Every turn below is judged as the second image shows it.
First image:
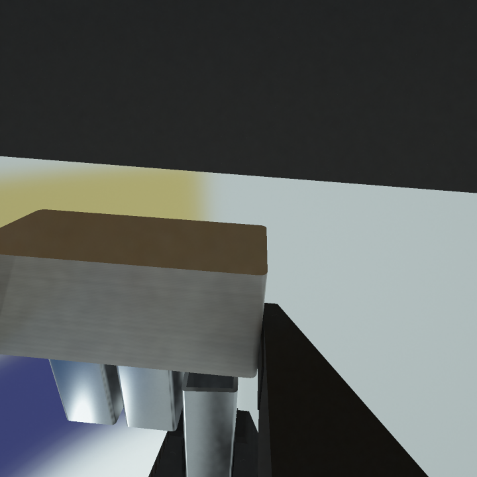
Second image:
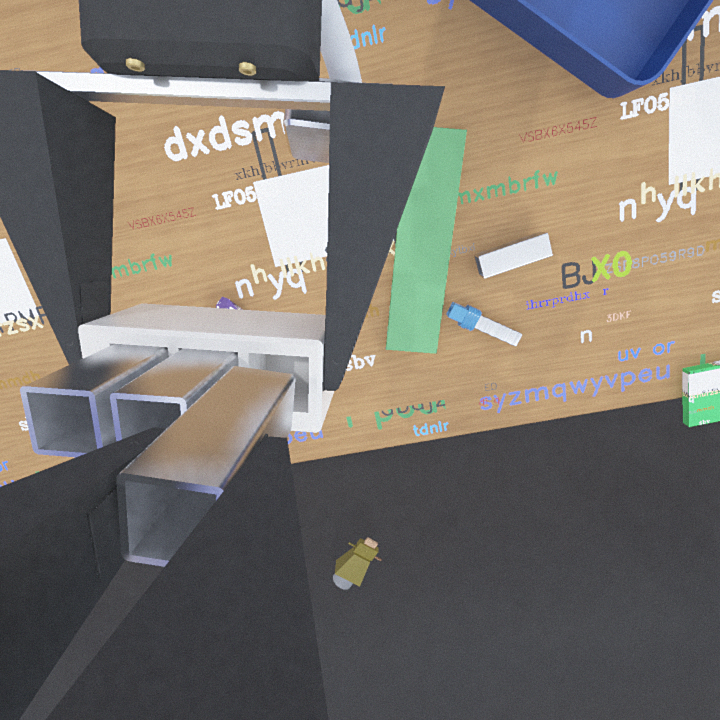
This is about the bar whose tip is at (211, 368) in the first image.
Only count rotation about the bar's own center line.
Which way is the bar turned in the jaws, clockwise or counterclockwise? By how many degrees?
4° clockwise
